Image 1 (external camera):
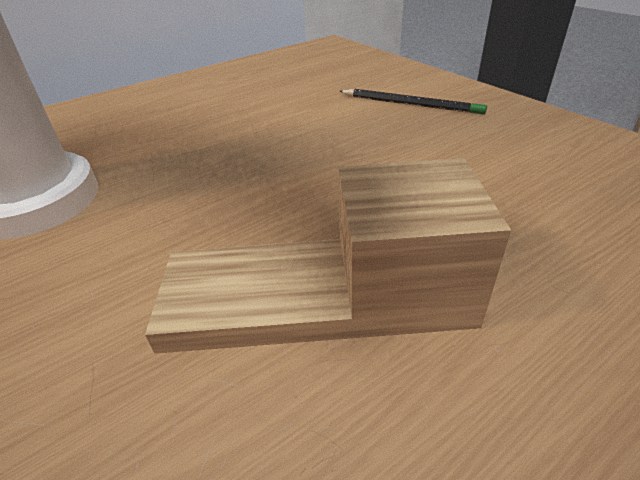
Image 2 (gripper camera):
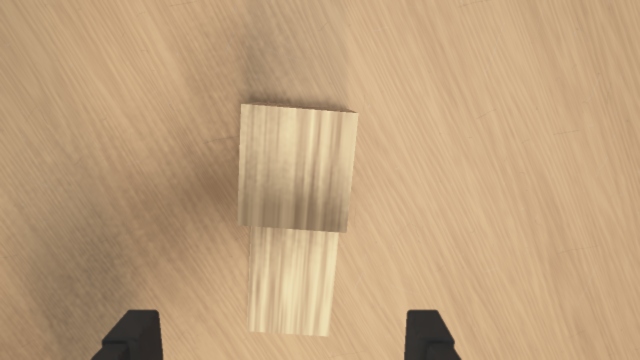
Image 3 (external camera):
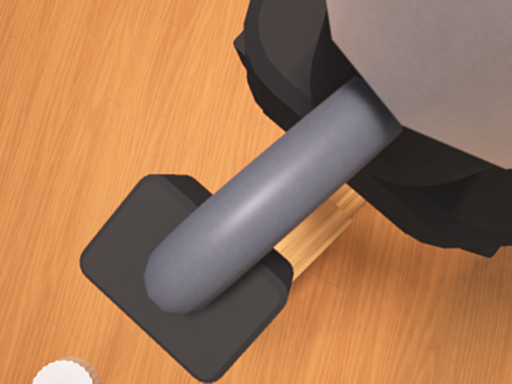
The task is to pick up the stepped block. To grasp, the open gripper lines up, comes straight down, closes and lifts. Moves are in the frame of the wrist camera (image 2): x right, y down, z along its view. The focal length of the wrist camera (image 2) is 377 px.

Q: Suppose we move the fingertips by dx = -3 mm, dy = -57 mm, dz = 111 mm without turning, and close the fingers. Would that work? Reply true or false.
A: true
